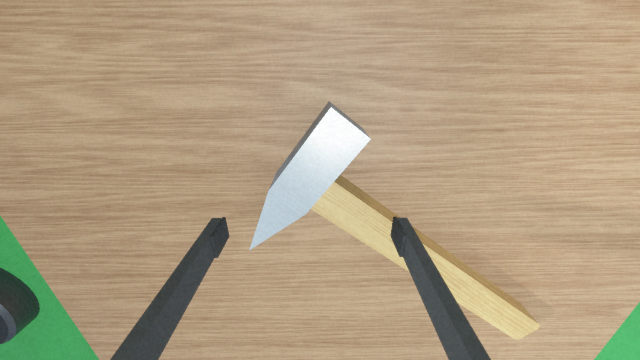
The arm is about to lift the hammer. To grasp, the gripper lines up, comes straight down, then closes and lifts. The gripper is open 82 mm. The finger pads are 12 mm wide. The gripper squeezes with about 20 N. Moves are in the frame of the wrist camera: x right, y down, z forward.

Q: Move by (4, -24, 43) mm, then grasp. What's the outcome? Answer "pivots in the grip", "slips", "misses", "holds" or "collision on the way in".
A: holds
